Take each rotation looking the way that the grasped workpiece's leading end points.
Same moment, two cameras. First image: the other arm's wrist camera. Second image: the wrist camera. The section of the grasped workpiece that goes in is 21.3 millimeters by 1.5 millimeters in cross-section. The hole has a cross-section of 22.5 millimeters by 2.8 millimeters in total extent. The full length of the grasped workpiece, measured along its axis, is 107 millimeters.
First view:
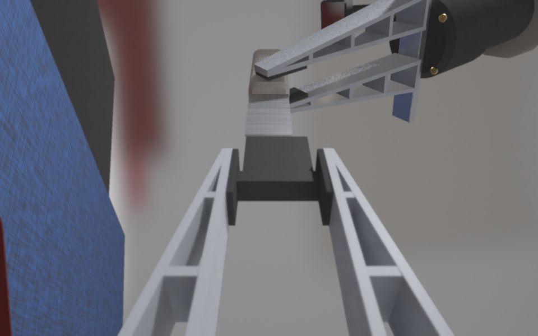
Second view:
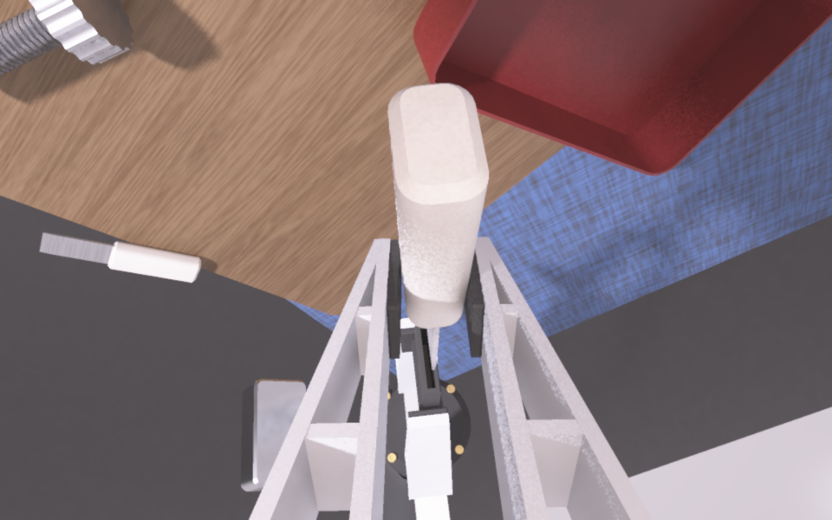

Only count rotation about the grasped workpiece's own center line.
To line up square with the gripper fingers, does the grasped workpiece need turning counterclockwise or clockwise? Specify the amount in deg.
clockwise, 6°
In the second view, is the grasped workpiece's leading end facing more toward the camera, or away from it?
away
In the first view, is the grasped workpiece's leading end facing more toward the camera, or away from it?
toward
